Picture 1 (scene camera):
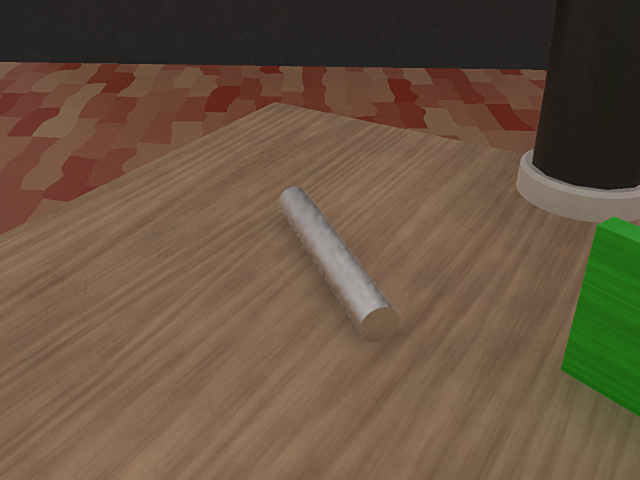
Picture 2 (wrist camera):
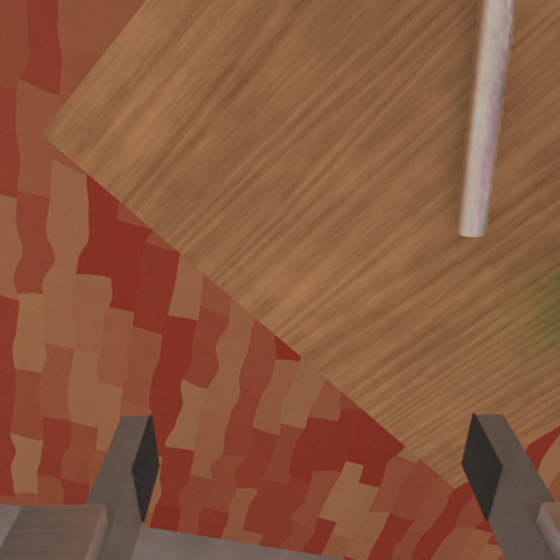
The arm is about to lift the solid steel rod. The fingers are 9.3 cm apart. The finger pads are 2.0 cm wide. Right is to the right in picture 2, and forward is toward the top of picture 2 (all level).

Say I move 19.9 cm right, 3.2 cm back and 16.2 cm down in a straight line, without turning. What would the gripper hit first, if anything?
Nothing
